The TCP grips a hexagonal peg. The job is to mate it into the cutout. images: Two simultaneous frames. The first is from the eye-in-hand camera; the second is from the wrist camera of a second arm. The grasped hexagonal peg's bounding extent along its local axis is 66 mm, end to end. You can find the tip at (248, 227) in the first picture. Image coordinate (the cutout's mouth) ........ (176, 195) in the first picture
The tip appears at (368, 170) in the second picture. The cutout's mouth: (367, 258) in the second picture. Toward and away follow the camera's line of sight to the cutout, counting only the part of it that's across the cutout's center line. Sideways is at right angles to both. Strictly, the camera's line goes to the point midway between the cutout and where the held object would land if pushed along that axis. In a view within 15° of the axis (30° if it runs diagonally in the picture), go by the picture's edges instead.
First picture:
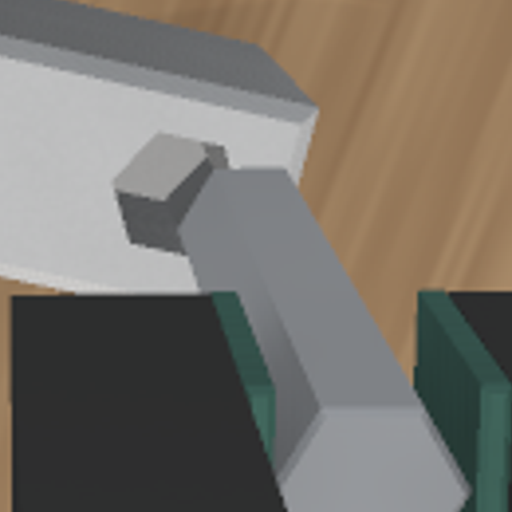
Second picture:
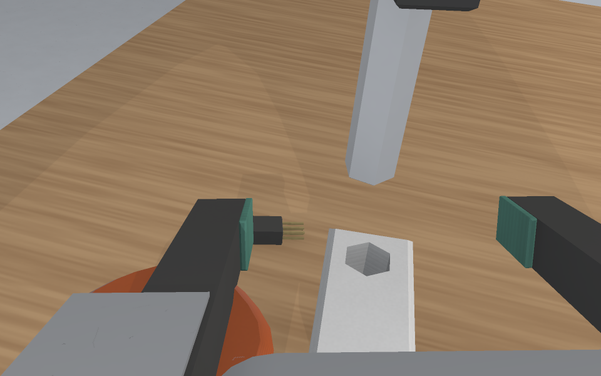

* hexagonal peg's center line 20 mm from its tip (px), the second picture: (383, 95)
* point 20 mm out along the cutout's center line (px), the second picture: (380, 195)
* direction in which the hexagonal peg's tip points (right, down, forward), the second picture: [-0.08, 0.78, 0.63]
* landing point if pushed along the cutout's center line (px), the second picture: (353, 251)
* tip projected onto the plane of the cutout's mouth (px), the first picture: (205, 162)

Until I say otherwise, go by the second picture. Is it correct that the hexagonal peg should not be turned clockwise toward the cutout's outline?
No

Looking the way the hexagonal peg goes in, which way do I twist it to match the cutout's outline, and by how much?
Clockwise, 14°

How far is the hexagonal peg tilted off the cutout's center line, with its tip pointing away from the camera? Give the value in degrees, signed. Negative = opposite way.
3

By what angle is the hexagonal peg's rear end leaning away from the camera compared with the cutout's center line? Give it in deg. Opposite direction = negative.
-3

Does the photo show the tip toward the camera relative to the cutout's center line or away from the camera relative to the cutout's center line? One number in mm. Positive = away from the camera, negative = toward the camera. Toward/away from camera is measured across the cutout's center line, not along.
1.6

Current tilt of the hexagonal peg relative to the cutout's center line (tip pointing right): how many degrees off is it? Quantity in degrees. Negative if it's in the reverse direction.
0

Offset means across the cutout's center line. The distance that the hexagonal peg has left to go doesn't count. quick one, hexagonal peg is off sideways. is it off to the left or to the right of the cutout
to the left
